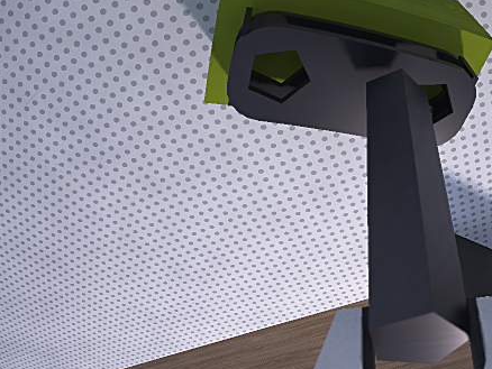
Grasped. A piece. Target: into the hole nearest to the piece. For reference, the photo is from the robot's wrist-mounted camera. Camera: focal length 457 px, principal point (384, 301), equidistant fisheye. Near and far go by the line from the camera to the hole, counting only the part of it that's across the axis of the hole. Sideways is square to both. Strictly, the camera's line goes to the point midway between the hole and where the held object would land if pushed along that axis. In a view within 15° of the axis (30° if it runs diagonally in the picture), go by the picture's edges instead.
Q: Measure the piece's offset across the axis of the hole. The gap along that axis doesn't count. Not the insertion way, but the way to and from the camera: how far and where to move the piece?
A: 21.5 mm farther from the camera

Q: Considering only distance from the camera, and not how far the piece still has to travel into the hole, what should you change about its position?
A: Move it farther from the camera

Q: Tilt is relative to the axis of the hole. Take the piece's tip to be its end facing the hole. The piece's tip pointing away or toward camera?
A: away

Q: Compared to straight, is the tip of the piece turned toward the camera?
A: No

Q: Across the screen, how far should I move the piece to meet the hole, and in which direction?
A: 12.0 mm to the right

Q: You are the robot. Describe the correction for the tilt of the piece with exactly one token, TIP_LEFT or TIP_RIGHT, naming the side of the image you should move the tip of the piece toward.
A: TIP_LEFT

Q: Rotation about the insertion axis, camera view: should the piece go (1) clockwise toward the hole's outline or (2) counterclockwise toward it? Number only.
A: 1

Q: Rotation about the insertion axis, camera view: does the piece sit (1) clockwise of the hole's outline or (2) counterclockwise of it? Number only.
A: 2
